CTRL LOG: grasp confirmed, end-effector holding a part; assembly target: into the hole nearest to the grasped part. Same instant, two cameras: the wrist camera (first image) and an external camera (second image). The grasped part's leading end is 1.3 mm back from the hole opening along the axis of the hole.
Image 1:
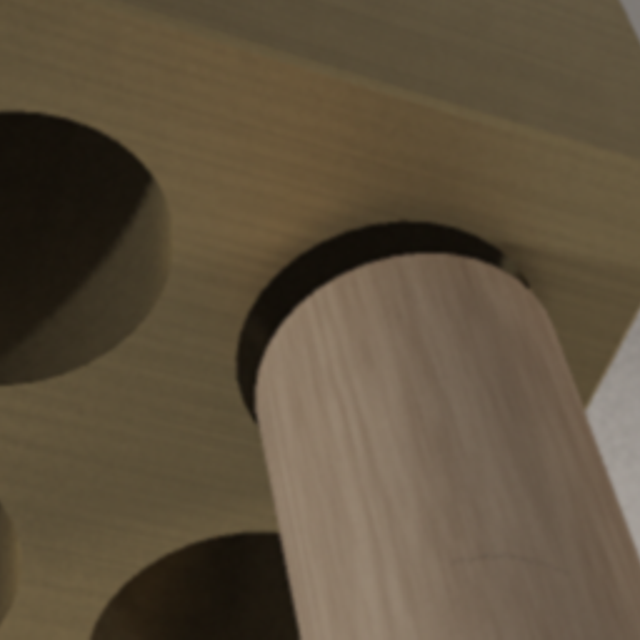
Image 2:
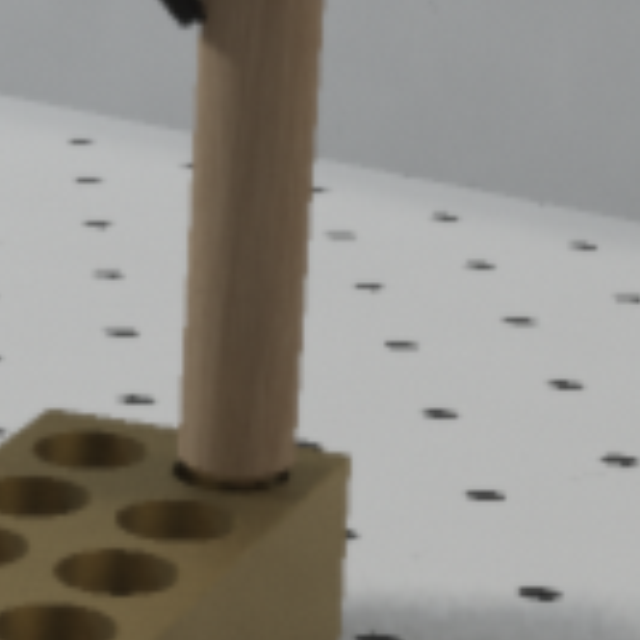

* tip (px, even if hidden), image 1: (405, 364)
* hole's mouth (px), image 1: (390, 349)
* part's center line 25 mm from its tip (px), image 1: (472, 599)
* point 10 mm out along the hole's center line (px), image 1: (413, 434)
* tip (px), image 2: (235, 466)
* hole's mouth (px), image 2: (230, 472)
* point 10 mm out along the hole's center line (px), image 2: (233, 418)
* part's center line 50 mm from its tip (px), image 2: (251, 188)
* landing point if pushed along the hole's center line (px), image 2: (235, 473)
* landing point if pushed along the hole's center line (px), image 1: (402, 354)
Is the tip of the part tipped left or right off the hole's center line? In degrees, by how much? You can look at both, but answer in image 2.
left, 1 deg
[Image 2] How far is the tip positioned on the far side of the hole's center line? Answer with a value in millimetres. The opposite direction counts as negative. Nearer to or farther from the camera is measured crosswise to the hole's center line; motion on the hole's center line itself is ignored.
0
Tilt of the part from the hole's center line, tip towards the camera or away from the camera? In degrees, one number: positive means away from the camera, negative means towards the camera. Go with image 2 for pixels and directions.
0
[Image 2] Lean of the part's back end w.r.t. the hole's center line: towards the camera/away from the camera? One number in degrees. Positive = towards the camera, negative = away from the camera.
0
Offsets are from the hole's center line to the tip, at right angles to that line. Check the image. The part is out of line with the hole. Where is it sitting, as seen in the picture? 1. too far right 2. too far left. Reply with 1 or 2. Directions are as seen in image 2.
1
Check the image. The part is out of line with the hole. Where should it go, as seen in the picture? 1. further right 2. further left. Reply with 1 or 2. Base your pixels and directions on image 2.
2
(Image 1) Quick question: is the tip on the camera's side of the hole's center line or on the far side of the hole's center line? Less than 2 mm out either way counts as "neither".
neither
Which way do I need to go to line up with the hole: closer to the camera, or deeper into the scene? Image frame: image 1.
Closer to the camera.
